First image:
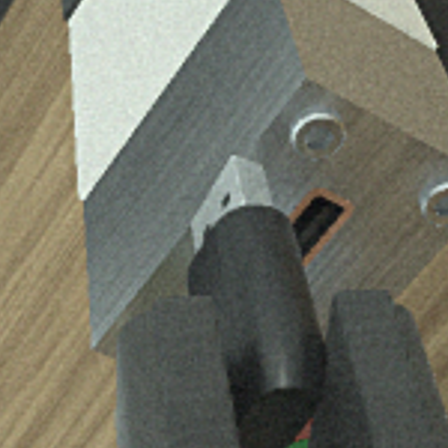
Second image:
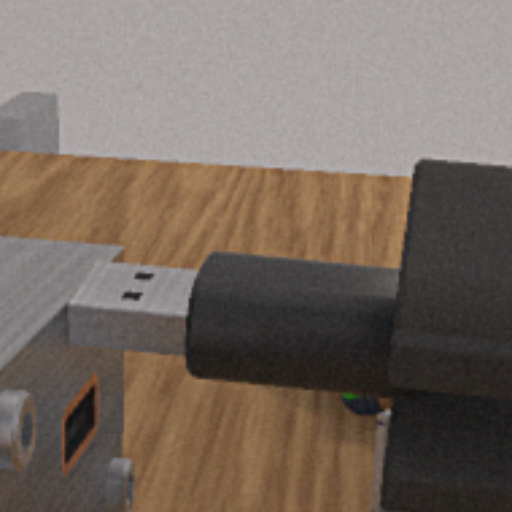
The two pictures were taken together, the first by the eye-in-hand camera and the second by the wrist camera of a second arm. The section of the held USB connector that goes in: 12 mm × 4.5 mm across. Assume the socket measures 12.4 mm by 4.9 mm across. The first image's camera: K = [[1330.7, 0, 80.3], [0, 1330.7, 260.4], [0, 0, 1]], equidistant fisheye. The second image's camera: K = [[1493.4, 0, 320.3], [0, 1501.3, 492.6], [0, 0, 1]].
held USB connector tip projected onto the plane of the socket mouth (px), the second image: (80, 301)
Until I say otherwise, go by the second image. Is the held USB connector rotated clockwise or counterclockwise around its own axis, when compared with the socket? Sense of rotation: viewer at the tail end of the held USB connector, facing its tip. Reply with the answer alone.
counterclockwise
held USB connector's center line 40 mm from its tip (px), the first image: (274, 421)
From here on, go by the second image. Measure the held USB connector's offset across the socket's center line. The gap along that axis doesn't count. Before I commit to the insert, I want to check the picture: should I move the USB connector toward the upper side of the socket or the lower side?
Move it toward the lower side in the picture.
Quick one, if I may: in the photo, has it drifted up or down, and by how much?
Up, 12.3 mm
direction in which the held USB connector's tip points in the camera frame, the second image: [-0.99, -0.11, 0.07]
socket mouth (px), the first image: (304, 233)
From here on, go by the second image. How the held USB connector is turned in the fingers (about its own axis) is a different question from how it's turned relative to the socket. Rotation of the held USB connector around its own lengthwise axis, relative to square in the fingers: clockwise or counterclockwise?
clockwise
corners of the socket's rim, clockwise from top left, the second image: (95, 381), (95, 425), (64, 466), (64, 420)
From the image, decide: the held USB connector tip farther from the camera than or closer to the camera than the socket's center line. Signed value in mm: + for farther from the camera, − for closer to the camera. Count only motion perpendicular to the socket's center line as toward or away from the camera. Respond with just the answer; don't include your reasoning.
-3.8
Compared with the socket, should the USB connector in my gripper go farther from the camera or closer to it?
It should go farther from the camera.
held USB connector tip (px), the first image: (226, 194)
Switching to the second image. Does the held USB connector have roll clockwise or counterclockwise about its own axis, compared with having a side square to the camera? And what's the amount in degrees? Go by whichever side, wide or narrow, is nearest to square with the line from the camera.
counterclockwise, 23°
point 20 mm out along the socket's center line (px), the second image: (270, 440)
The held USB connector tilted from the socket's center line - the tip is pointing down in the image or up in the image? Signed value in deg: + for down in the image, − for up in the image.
-1
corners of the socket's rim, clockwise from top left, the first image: (317, 193), (346, 208), (291, 272), (262, 258)
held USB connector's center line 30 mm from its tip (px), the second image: (377, 331)
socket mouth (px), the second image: (80, 422)
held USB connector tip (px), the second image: (82, 301)
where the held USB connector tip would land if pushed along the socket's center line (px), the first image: (226, 193)
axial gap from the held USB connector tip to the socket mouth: 0.2 mm
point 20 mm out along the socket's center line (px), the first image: (330, 335)
